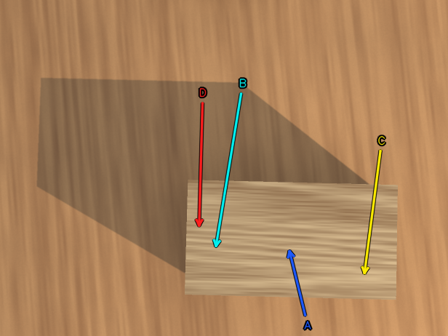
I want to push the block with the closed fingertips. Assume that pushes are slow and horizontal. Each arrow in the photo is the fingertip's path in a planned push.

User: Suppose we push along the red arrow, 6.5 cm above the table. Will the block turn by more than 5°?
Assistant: Yes.
